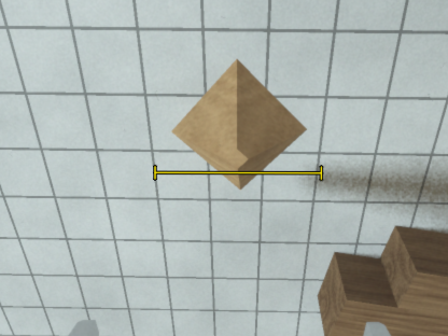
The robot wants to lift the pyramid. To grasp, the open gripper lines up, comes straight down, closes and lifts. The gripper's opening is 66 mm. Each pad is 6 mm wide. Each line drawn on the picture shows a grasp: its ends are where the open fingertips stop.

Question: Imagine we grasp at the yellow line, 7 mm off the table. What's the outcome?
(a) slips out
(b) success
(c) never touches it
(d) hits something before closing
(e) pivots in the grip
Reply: a
